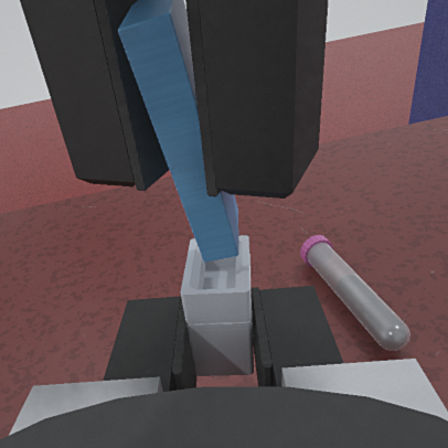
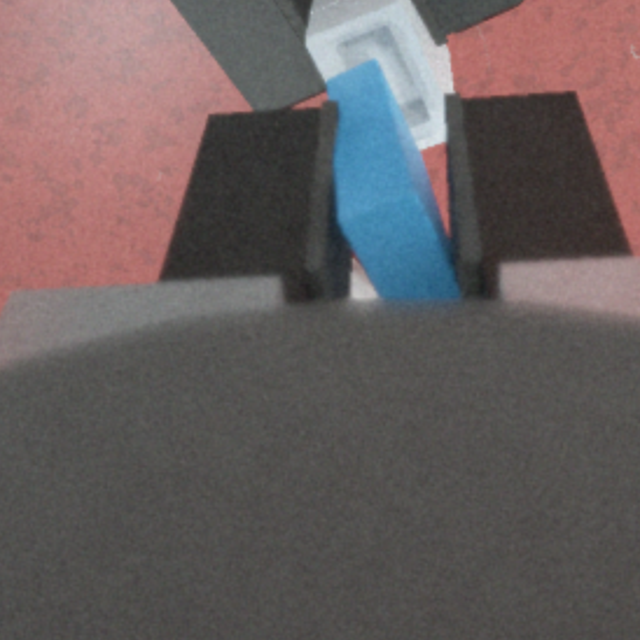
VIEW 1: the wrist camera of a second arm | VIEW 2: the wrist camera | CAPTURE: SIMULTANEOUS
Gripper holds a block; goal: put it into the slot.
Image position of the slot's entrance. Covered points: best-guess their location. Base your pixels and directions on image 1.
[217, 262]
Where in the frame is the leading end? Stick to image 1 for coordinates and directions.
[221, 235]
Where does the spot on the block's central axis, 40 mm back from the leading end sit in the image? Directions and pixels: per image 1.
[160, 35]
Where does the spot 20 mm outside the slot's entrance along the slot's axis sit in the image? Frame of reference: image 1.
[208, 181]
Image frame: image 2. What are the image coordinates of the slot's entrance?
[384, 89]
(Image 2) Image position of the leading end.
[375, 119]
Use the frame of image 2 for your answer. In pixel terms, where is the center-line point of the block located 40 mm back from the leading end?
[405, 254]
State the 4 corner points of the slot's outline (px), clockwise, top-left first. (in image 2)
[333, 50], [387, 29], [433, 126], [381, 144]
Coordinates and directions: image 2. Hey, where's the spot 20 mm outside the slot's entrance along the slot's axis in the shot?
[384, 164]
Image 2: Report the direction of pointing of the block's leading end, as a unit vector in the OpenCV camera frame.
[-0.08, -0.41, 0.91]
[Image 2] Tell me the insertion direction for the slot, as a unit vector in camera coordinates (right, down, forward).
[0.01, -0.58, 0.81]
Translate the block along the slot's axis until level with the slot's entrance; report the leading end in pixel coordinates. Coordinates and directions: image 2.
[375, 95]
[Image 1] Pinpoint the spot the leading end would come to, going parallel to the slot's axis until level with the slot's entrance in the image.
[224, 261]
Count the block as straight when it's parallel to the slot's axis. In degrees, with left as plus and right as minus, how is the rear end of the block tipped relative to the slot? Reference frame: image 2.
-5°
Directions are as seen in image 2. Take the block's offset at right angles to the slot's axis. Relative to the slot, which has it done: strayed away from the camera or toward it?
away
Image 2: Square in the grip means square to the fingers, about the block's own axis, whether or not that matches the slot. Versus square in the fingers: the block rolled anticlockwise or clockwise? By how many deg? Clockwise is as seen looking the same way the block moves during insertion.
Anticlockwise, 19°
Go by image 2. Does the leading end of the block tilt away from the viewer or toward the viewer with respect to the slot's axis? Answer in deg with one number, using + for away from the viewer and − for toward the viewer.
11
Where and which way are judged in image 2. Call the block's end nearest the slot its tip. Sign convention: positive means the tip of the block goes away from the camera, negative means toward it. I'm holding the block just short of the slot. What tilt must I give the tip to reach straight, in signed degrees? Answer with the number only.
-11
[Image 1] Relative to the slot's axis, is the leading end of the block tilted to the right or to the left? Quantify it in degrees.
Right, 10°
